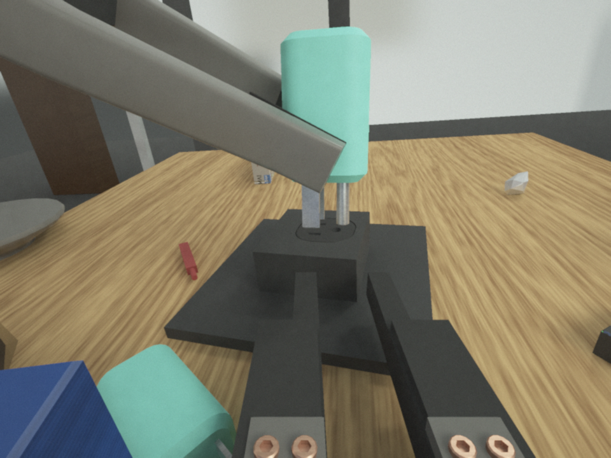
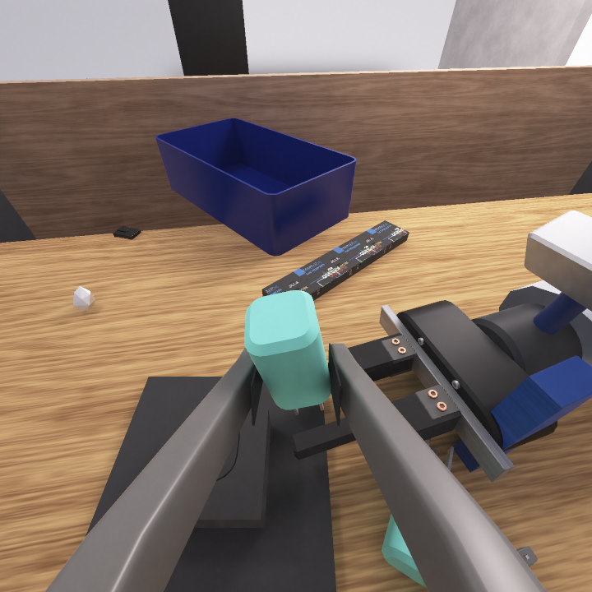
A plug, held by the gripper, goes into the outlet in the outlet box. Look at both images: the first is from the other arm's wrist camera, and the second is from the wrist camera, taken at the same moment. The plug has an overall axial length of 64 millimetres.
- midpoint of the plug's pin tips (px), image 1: [327, 224]
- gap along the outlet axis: 28.9 mm
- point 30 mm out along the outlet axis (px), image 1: [322, 178]
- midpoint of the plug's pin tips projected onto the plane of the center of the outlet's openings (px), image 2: [306, 420]
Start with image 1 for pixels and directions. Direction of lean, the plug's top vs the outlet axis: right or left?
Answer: right
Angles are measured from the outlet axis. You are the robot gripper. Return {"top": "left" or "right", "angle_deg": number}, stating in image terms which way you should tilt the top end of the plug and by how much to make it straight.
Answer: {"top": "left", "angle_deg": 3}
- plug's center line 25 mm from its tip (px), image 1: [327, 157]
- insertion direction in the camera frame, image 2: [0.00, 0.71, 0.70]
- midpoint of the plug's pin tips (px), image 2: [307, 397]
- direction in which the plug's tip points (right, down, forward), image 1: [0.02, 0.97, 0.26]
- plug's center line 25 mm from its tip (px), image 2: [298, 371]
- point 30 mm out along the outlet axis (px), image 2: [197, 424]
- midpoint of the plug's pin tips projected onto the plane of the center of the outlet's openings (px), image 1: [330, 286]
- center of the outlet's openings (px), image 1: [325, 229]
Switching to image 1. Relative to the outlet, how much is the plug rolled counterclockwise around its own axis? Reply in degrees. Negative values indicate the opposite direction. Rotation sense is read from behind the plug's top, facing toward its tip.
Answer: 6
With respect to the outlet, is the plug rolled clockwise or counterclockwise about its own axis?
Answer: counterclockwise
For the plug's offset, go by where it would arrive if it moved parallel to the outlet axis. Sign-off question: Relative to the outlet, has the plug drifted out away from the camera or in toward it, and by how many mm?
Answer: In toward the camera, 54.7 mm
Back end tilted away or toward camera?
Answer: away
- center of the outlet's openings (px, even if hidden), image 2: [210, 446]
